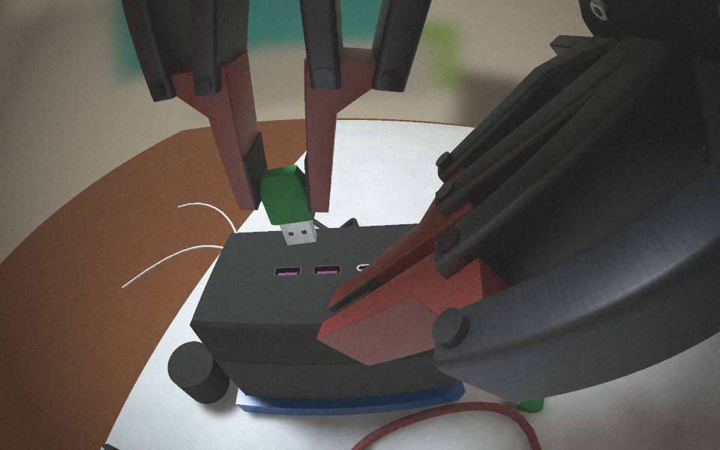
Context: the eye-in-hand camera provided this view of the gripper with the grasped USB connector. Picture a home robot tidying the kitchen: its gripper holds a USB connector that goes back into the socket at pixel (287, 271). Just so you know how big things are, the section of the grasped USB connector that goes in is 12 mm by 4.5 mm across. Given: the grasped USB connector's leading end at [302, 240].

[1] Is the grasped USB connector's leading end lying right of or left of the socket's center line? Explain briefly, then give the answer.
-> Bottom at [302, 240], socket at [287, 271]
Gap along the axis ≈ 26.3 mm
Pushed straight in, it lands at [310, 285]
Its miss has a component of 19.3 px right
Scale that way ≈ 2.08 px/mm
Offset = 19.3 / 2.08 = 9.3 mm
Answer: Right
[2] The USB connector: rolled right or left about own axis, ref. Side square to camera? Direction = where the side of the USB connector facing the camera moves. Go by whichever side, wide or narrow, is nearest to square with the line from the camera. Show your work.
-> Across its bottom, its midline runs from [288, 242] to [316, 238]
Square to the camera, that would run from [288, 245] to [316, 235]
So it's rolled about 20° left
Answer: Left
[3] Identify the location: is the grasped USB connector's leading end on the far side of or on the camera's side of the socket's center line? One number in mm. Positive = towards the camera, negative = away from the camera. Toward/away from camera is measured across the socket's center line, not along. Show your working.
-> Bottom at [302, 240], socket at [287, 271]
Gap along the axis ≈ 26.3 mm
Pushed straight in, it lands at [310, 285]
Its miss has a component of 18.8 px towards the camera
Scale that way ≈ 1.46 px/mm
Offset = 18.8 / 1.46 = 12.9 mm
Answer: 12.9
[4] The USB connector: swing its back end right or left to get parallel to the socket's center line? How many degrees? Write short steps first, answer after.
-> Bottom at [302, 240]
30 mm back along its center line: [279, 174]
If it were straight, that would be at [291, 170]
The difference has a component of 12.0 px left
At about 2.9 px/mm, that's 12.0 / 2.9 = 4.1 mm
Its back end leans asin(4.1 / 30) = 8° that way, so its bottom points right
Answer: 8° right
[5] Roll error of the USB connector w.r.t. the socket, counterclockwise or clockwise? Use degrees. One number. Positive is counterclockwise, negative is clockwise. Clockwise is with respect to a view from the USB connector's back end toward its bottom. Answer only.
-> -2
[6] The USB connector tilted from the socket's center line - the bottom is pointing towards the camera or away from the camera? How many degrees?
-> 2° away
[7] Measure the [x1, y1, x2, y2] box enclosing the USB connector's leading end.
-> [287, 234, 317, 245]
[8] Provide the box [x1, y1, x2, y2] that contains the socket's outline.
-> [274, 267, 300, 275]
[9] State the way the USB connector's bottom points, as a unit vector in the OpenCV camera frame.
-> [0.14, 0.78, 0.62]
